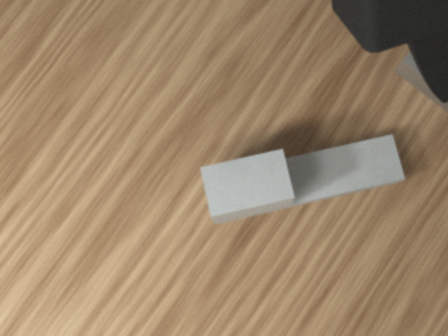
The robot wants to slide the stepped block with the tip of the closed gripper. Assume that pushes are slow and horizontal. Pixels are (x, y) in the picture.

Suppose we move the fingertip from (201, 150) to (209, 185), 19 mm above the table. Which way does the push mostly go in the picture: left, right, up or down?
down

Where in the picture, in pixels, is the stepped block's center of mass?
(276, 183)

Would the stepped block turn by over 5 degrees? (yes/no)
yes
